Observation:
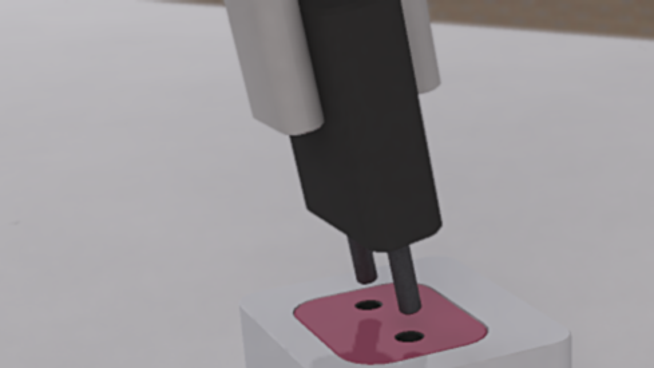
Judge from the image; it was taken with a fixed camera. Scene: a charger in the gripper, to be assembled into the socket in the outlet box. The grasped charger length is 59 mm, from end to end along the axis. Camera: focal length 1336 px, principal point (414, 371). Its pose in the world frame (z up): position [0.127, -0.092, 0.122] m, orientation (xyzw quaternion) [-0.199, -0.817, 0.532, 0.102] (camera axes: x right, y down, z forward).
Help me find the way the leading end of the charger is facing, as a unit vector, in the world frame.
[-0.15, 0.00, -0.99]
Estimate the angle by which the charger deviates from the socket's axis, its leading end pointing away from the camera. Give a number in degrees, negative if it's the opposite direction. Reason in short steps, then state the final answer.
If it were straight, the charger would be seen about 69° from end-on
It's seen about 66° from end-on
Its back end leans 69 - 66 = 3° toward the camera, so its leading end points away from the camera
Answer: 3
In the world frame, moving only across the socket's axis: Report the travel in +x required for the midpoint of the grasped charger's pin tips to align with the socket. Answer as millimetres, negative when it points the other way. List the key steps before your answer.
Move right ≈ -0.3 mm, along [-0.92, 0.40, 0.00]
Move away from the camera ≈ 1.5 mm, along [-0.40, -0.92, 0.00]
x: -0.3 × -0.92 + 1.5 × -0.4 = -0.3 mm
Answer: -0.3
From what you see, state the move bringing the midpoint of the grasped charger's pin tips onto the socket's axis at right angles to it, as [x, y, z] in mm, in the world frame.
[-0.3, -1.5, 0.0]
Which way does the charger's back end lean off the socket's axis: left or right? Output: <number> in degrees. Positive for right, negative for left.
-8
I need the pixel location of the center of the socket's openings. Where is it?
(388, 320)
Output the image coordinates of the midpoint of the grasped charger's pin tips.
(388, 295)
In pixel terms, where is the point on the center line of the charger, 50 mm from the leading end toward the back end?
(334, 39)
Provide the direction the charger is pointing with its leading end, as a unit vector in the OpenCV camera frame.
[0.18, 0.87, 0.46]
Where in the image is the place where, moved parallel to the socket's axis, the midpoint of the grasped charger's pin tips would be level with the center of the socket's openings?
(390, 323)
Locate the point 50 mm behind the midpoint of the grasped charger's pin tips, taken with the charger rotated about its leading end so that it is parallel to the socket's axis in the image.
(373, 31)
